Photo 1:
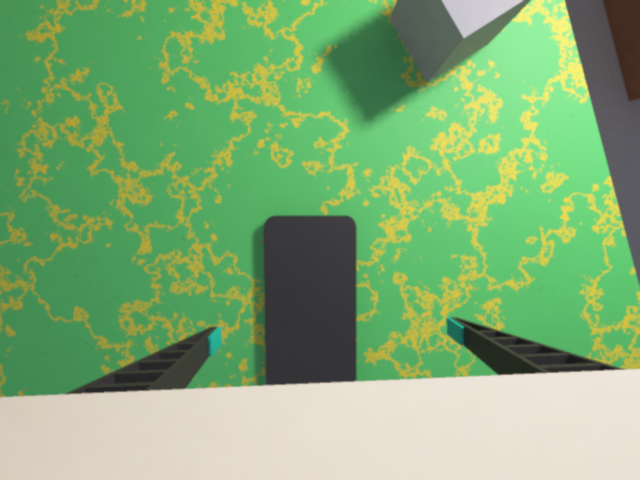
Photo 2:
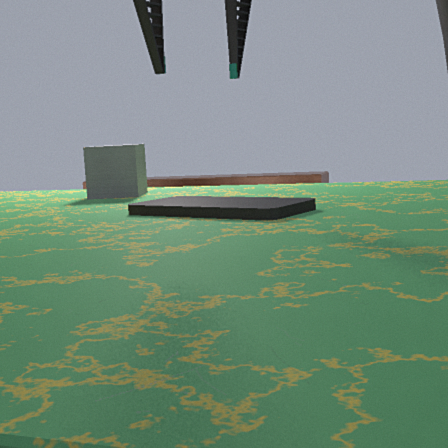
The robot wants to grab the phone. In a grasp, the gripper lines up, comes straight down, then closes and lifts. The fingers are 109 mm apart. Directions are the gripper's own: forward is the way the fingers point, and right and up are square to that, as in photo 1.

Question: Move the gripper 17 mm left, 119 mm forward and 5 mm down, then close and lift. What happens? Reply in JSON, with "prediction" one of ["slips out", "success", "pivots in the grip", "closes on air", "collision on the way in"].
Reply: {"prediction": "success"}

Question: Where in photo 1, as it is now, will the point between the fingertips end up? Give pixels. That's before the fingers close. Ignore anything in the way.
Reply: (304, 290)
